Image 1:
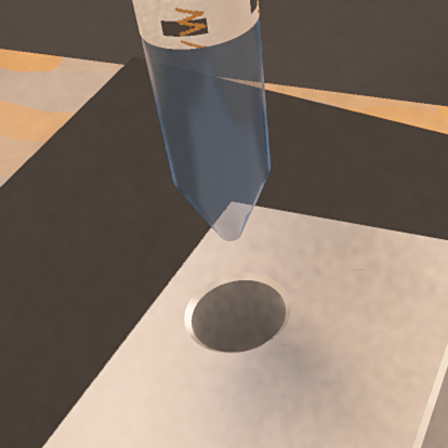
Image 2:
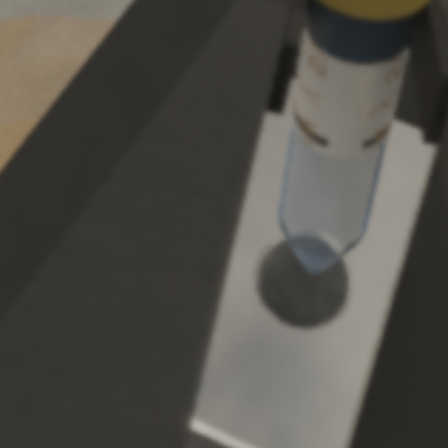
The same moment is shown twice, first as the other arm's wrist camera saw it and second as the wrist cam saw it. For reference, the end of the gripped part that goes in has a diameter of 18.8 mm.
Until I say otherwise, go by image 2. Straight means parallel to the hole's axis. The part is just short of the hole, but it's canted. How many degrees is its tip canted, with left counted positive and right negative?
-5°
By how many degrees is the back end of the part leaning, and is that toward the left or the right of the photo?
5°, toward the left.
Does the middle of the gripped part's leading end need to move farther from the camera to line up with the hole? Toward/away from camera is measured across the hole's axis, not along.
Yes
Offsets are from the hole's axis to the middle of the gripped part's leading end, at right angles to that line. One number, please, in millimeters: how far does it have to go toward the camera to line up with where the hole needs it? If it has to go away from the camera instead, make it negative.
-6.6 mm
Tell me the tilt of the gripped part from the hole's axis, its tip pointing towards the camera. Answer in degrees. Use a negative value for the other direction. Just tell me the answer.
+1
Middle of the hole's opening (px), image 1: [237, 310]
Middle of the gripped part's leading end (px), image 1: [230, 233]
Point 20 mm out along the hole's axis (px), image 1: [220, 243]
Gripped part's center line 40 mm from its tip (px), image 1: [204, 55]
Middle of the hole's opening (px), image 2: [305, 276]
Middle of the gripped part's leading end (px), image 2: [314, 263]
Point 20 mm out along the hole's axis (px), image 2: [321, 226]
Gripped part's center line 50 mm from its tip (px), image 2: [345, 100]
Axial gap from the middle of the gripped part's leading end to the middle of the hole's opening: 16.8 mm
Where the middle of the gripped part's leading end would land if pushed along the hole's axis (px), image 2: [301, 305]
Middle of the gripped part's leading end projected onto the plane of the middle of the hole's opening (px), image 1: [243, 288]
